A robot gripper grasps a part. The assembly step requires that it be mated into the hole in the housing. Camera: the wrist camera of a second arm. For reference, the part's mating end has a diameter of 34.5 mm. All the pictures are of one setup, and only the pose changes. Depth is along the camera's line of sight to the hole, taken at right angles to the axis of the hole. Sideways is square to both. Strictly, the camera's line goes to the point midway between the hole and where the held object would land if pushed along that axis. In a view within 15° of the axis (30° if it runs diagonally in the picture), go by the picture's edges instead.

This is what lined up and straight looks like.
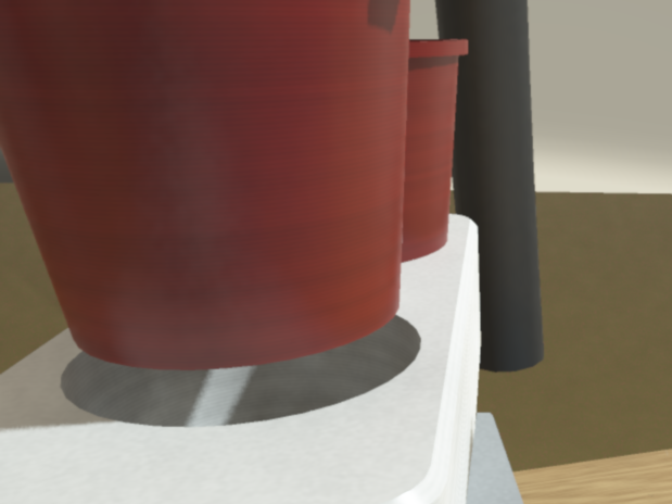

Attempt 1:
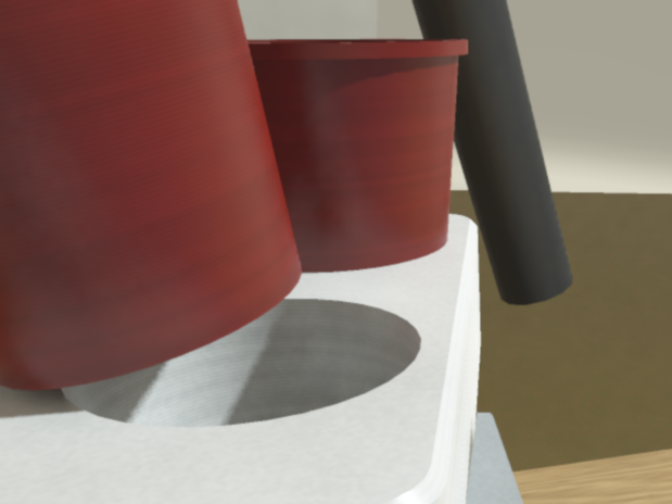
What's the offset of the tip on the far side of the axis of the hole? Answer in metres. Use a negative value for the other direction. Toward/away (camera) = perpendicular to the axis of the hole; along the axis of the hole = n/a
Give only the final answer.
0.0054

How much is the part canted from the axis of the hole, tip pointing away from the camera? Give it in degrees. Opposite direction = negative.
0

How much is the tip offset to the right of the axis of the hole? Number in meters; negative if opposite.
-0.0096
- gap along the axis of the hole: 0.0043 m

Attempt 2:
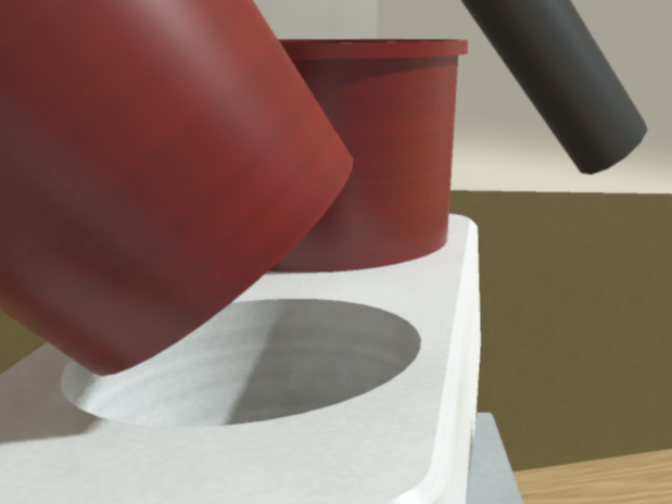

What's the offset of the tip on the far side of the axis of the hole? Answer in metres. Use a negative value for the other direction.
-0.0027

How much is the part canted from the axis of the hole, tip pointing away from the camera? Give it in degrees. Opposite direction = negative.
1

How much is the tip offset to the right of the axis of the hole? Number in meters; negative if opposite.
-0.0015
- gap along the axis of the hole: 0.0119 m

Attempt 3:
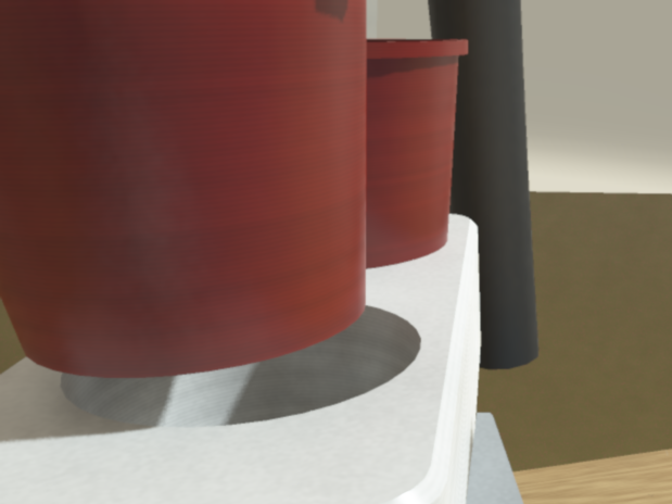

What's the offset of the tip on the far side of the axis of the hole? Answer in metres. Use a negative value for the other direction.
-0.0017

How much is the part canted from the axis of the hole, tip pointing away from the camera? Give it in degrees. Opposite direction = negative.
0

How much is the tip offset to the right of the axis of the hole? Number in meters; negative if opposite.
-0.0042
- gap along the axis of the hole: 0.0054 m

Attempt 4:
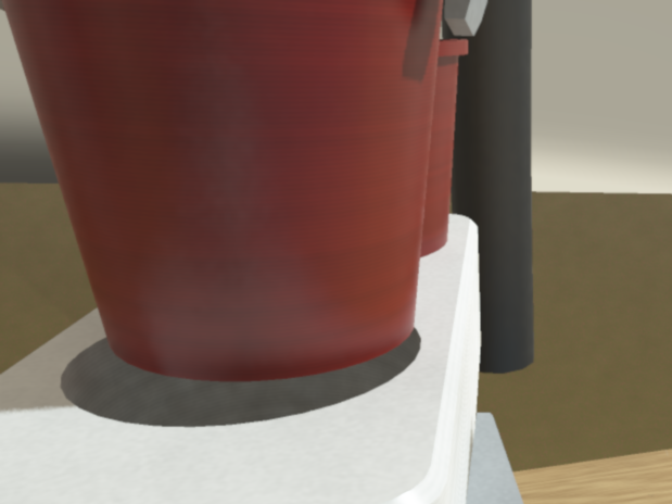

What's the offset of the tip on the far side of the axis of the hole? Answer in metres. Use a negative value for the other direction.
0.0043

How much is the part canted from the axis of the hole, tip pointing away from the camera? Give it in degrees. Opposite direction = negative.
1

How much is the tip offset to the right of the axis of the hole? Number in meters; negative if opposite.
0.0024
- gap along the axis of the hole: 0.0016 m

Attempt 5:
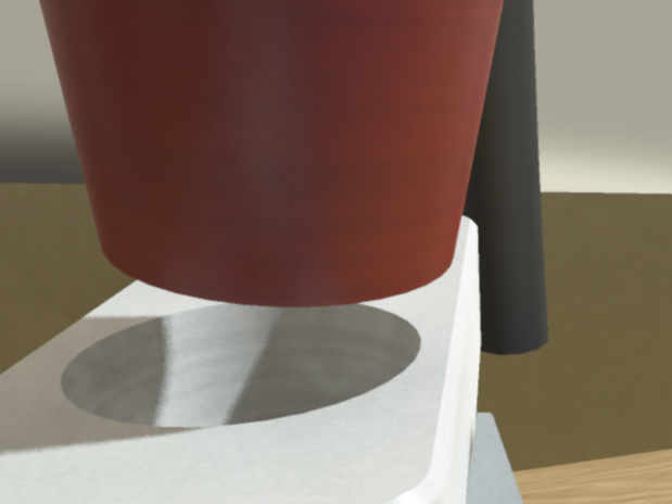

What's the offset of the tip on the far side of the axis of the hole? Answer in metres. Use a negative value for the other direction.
-0.0056

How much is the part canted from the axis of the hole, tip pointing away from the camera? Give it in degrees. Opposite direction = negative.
6

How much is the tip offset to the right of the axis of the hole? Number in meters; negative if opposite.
0.0053
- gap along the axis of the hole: 0.0136 m

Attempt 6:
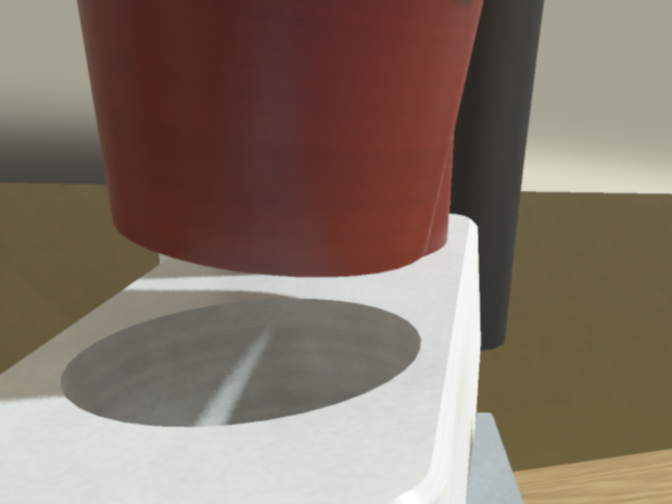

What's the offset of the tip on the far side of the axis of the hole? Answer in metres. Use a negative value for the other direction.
0.0057

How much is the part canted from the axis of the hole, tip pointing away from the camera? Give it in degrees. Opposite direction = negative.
4

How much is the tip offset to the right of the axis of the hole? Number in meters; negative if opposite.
0.0049
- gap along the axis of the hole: 0.0126 m

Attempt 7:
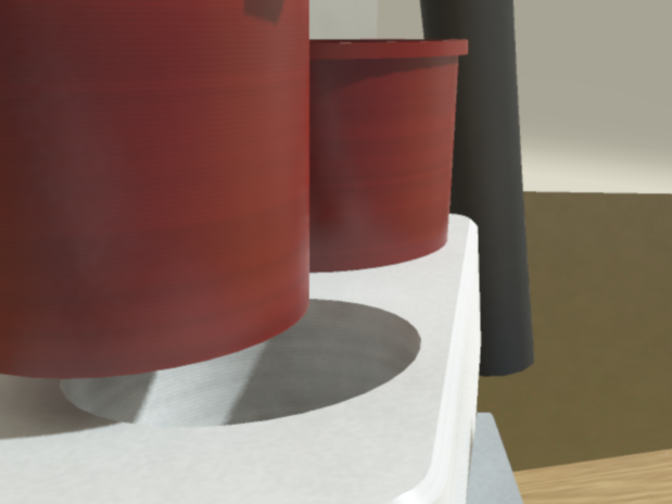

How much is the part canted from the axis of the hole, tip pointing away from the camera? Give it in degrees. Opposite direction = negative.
1

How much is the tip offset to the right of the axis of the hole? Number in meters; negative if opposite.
-0.0102
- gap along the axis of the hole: 0.0058 m
